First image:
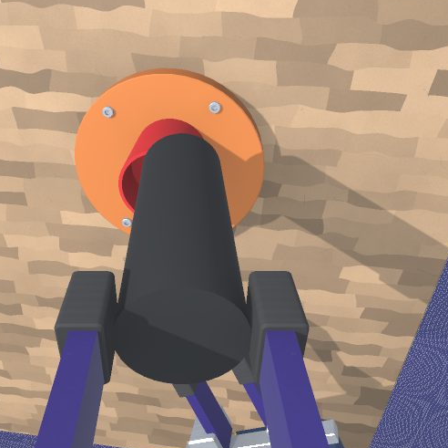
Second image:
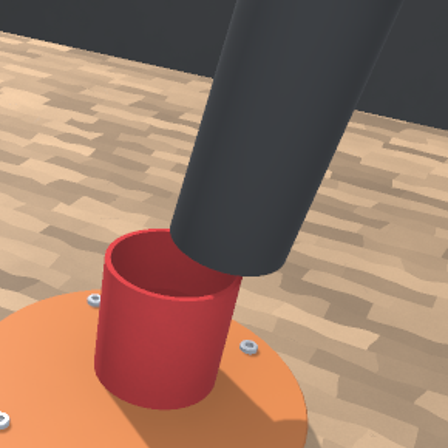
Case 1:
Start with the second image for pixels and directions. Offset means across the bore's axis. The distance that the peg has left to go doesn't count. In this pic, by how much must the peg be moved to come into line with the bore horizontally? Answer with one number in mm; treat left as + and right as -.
+12.5 mm
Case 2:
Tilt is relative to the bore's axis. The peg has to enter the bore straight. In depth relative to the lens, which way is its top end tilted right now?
Toward the lens
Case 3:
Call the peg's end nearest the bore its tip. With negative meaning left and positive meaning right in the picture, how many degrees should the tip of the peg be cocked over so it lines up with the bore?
6°
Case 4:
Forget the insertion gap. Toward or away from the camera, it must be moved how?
Toward the camera
